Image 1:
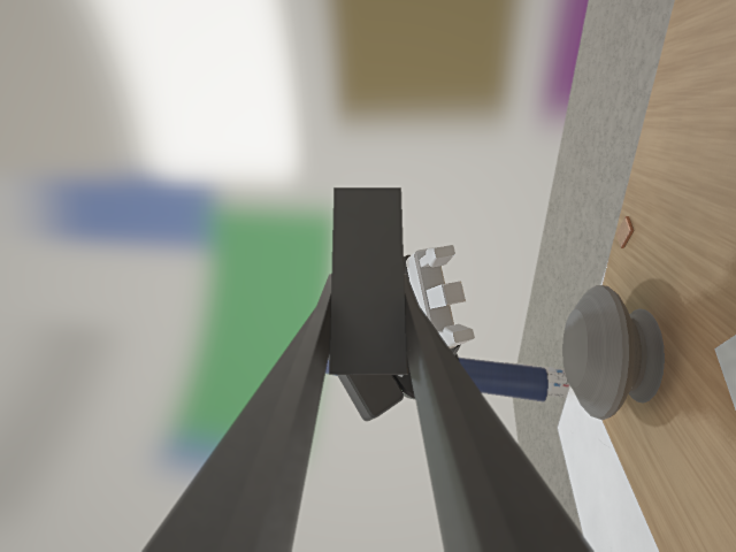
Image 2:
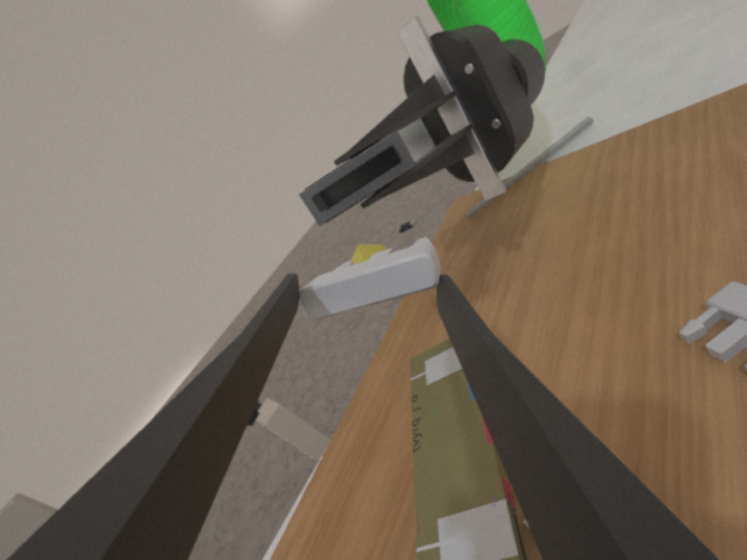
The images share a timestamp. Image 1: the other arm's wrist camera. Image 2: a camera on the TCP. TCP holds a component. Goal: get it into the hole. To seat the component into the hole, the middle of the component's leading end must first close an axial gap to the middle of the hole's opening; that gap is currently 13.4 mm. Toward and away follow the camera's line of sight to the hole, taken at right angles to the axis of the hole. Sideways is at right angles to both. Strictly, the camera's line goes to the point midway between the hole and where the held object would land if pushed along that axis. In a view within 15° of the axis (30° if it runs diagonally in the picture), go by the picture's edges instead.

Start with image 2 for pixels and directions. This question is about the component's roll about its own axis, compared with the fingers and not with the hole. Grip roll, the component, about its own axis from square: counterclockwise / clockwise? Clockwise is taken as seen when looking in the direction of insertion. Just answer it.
Counterclockwise
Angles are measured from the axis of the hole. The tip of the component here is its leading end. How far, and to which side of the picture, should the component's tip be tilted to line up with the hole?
10° to the left
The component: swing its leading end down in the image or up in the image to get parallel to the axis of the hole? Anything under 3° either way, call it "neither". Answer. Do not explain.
neither
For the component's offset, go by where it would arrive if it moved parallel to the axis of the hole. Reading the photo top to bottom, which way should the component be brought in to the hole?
Toward the top
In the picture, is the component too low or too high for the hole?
It's too low in the picture.
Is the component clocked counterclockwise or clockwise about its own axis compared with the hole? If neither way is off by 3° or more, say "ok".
Clockwise
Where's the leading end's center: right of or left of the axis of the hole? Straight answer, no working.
Right
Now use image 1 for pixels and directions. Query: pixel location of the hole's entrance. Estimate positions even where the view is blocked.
(367, 296)
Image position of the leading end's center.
(454, 293)
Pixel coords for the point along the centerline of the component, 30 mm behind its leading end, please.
(429, 299)
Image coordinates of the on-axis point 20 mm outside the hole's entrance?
(367, 309)
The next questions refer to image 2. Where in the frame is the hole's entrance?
(356, 180)
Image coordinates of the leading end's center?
(387, 259)
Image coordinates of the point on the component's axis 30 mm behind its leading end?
(369, 282)
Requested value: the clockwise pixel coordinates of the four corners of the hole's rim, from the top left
(310, 197), (393, 143), (404, 162), (321, 215)
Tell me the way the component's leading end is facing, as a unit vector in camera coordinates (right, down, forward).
[0.21, -0.28, 0.94]
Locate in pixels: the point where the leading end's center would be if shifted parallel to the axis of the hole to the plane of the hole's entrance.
(386, 251)
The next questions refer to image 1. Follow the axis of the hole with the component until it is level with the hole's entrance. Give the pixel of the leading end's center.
(463, 282)
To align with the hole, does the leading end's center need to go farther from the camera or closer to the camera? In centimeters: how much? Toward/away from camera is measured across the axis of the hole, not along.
Closer, 1.83 cm
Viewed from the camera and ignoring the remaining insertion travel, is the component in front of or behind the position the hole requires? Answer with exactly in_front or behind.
behind
